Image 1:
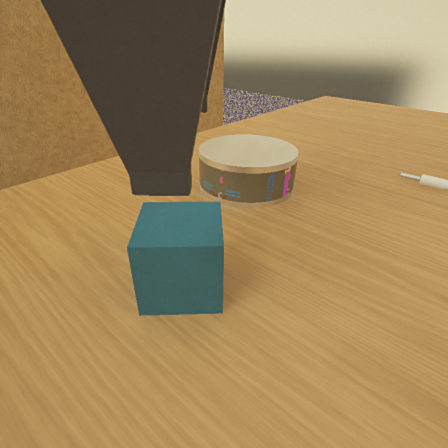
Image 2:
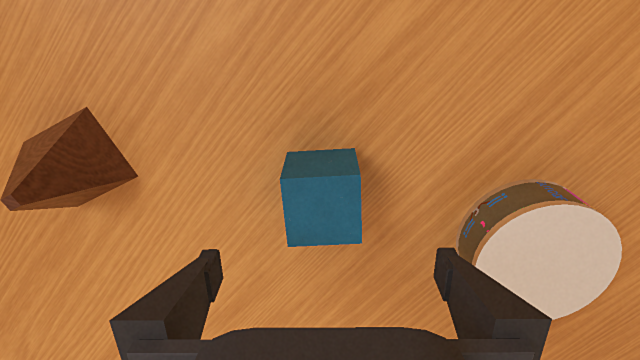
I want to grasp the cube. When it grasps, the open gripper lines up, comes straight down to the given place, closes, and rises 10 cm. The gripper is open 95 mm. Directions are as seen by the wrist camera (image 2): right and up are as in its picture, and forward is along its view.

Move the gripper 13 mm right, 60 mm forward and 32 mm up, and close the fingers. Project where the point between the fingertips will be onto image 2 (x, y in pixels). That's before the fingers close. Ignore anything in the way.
(346, 189)

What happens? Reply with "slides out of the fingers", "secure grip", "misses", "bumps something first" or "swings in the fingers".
secure grip
